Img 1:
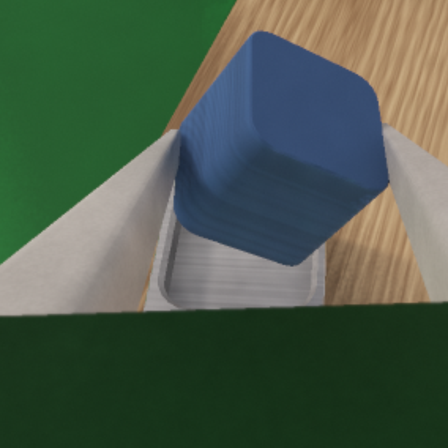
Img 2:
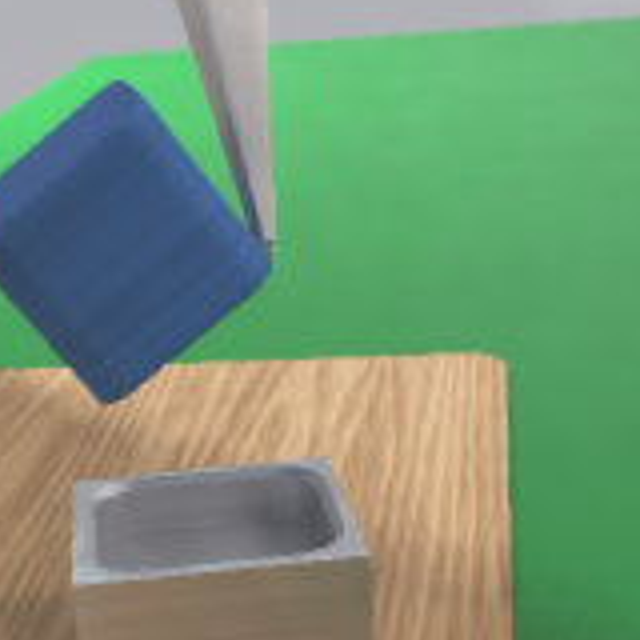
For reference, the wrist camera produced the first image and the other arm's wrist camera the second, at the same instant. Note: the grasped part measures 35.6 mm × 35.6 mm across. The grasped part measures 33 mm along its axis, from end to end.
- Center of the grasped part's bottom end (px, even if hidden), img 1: (241, 190)
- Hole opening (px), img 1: (241, 244)
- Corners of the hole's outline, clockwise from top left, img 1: (181, 185), (316, 191), (309, 311), (158, 303)
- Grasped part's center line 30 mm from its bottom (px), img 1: (311, 116)
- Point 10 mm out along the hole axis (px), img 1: (239, 223)
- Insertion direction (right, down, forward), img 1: [0.00, 0.66, 0.75]
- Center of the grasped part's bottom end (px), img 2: (175, 316)
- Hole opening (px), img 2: (209, 514)
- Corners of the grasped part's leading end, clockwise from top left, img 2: (84, 355), (237, 229), (279, 272), (107, 413)
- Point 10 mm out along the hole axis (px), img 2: (204, 459)
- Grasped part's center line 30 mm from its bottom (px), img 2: (59, 175)
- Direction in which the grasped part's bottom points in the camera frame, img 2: [0.61, 0.69, 0.40]
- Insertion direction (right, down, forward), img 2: [0.08, 0.92, 0.39]
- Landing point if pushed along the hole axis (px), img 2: (192, 501)
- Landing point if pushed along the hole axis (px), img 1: (247, 266)
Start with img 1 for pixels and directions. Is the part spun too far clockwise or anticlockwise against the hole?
anticlockwise
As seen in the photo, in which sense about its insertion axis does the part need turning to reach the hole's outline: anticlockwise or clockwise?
clockwise
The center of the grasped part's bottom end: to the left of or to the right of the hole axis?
Right
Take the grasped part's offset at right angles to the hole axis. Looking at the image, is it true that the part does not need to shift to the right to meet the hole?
Yes
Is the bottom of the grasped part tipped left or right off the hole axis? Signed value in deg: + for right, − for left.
-33
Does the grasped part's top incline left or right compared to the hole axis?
Right
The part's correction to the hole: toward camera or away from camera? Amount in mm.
Away from camera, 7.3 mm.
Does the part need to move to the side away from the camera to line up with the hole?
Yes
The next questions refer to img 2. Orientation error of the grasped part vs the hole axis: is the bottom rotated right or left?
Right
